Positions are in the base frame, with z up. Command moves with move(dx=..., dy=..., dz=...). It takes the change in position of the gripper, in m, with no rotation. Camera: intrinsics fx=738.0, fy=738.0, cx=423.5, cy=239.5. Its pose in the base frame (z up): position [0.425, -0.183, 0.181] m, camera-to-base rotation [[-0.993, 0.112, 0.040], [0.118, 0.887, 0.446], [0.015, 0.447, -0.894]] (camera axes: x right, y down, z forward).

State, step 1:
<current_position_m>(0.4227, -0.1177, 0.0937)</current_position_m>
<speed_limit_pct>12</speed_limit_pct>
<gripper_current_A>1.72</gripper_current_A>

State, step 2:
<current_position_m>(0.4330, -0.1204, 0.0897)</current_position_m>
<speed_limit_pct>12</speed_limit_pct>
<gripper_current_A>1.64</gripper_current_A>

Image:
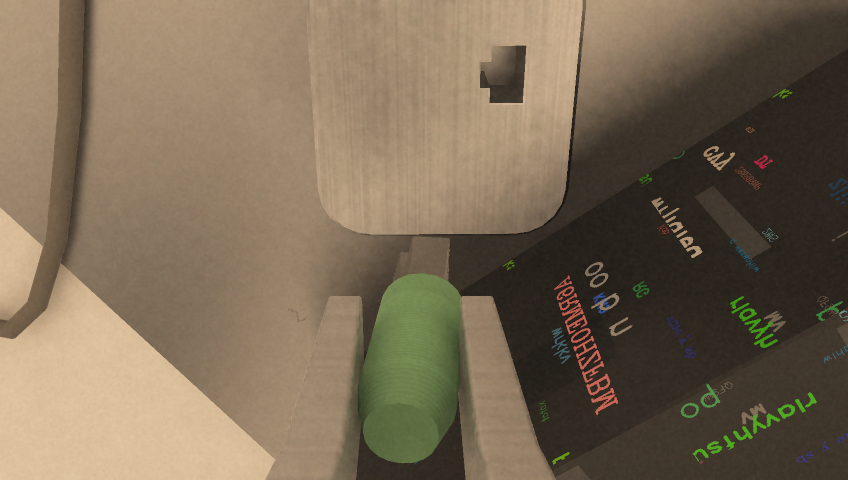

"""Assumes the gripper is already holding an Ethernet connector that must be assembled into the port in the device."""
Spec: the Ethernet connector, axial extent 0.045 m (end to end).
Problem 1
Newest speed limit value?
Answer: 12%
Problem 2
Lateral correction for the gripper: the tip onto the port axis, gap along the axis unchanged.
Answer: move(dx=-0.0198, dy=-0.0235, dz=0.0000)
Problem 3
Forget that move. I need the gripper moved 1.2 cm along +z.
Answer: move(dx=0.0000, dy=0.0000, dz=0.0120)
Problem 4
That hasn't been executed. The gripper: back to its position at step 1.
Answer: move(dx=-0.0103, dy=0.0027, dz=0.0040)
